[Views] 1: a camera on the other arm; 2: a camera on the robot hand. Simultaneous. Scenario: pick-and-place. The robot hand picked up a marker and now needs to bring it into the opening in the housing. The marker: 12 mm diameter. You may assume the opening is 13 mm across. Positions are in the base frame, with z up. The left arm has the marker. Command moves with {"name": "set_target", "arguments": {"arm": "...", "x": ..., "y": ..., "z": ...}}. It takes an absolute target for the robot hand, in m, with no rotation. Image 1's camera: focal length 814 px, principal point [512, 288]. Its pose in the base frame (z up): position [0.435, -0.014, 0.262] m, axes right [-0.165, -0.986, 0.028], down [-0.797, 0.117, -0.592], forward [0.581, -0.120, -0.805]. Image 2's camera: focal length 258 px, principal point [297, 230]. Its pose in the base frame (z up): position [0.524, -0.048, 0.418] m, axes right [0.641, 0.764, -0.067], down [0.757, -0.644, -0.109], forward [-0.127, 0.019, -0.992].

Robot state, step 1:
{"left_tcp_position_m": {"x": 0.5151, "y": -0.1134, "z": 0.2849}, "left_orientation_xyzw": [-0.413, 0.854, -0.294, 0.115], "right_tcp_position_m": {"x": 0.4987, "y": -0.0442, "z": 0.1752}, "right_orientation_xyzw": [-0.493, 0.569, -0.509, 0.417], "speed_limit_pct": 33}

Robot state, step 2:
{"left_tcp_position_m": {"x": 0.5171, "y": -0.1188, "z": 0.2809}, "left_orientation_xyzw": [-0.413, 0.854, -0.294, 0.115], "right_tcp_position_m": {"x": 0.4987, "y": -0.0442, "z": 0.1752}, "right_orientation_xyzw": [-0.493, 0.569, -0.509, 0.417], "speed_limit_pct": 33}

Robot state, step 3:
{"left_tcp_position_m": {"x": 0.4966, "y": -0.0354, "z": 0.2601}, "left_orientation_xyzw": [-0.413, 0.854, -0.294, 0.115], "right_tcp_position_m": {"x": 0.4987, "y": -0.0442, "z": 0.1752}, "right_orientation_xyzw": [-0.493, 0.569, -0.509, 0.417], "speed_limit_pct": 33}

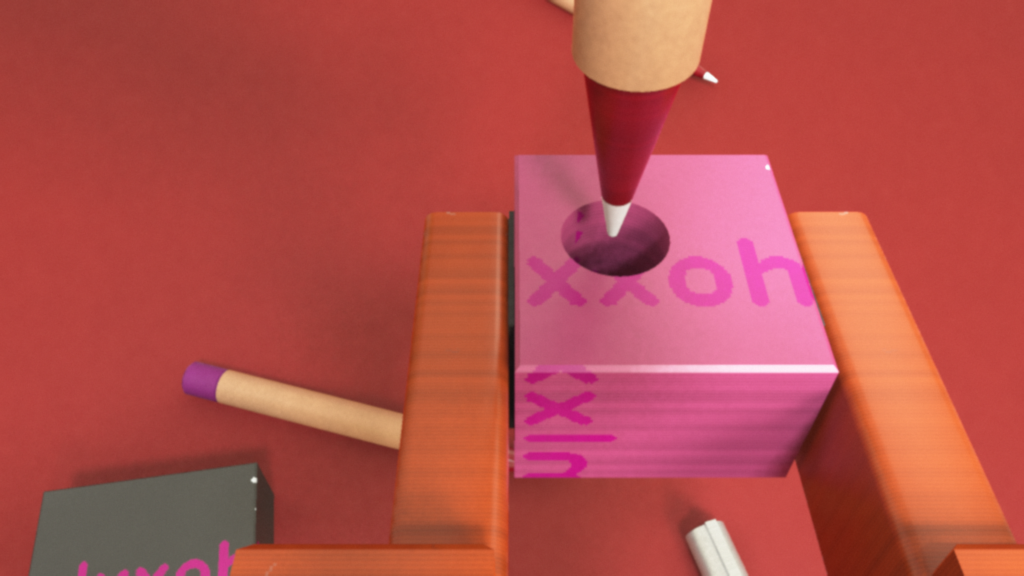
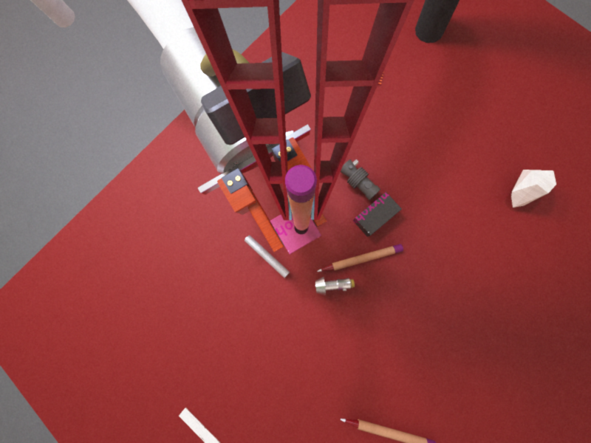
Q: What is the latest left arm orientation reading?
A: [-0.413, 0.854, -0.294, 0.115]
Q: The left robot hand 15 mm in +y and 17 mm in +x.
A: {"name": "set_target", "arguments": {"arm": "left", "x": 0.5136, "y": -0.0204, "z": 0.2601}}
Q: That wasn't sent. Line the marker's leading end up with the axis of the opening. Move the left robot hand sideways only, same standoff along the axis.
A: {"name": "set_target", "arguments": {"arm": "left", "x": 0.4965, "y": -0.0358, "z": 0.2601}}
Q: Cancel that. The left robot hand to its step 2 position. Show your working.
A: Now at {"x": 0.4966, "y": -0.0354, "z": 0.2601}
Move by {"x": 0.0205, "y": -0.0834, "z": 0.0208}
x: 0.4966 + 0.0205 = 0.5171
y: -0.0354 - 0.0834 = -0.1188
z: 0.2601 + 0.0208 = 0.2809
Answer: {"name": "set_target", "arguments": {"arm": "left", "x": 0.5171, "y": -0.1188, "z": 0.2809}}
